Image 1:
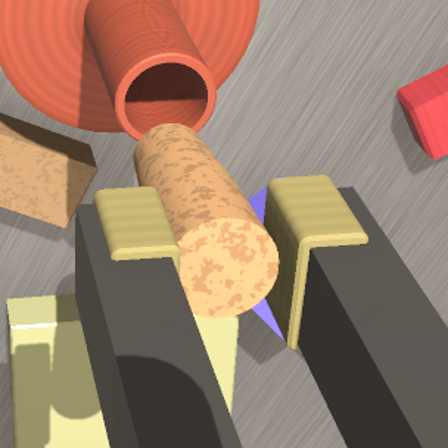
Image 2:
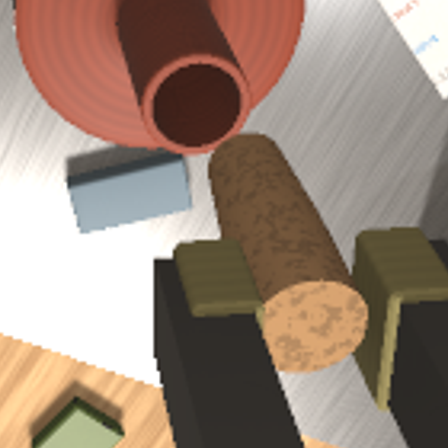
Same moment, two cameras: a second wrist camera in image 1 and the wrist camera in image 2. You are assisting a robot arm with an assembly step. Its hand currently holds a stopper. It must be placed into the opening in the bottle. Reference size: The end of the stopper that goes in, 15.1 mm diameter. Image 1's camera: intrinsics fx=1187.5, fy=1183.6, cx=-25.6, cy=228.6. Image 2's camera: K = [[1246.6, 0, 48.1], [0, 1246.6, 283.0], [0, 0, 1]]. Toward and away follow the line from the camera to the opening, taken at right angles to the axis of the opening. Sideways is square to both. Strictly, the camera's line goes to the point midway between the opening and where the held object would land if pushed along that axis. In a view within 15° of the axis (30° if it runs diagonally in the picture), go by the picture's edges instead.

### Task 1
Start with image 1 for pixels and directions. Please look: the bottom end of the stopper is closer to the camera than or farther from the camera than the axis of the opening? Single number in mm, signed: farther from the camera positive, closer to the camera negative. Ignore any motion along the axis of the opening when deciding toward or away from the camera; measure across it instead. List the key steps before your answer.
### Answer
Image 1: tip at (168, 156), opening at (166, 101)
Image 2: tip at (244, 165), opening at (196, 106)
Let g be the gap along the axis, d the offset away from image 1's camera, and s the offset to the right in image 1
s ≈ -3.5 mm
In image 1 it looks 8.7 mm out along the axis: 0.48 g + 0.88 d + 0.01 s = 8.7
In image 2 it looks 11.7 mm out along the axis: 0.43 g - 0.9 d + 0.03 s = 11.7
Solving: g = 22.5 mm, d = -2.4 mm
=> -2.4
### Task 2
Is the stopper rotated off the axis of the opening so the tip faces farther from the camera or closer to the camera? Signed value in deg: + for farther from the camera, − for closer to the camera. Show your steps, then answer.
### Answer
If it were straight, the stopper would be seen about 31° from end-on
It's seen about 25° from end-on
Its rear end leans 31 - 25 = 6° closer to the camera, so its tip points farther from the camera
=> 6
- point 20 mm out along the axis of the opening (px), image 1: (188, 151)
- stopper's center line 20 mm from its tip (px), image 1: (192, 205)
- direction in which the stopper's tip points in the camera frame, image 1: [-0.04, -0.44, 0.90]
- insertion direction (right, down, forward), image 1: [-0.06, -0.52, 0.85]
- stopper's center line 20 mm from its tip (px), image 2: (273, 237)
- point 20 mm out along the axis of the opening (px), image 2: (216, 156)
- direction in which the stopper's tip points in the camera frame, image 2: [-0.08, -0.60, 0.79]
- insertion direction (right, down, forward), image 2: [-0.06, -0.53, 0.85]
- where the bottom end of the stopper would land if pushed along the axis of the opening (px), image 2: (219, 108)
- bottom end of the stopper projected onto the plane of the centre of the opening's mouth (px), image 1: (144, 99)
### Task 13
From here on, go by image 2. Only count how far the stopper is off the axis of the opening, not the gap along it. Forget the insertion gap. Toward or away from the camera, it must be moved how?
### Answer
Toward the camera
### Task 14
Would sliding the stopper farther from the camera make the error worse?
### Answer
Yes
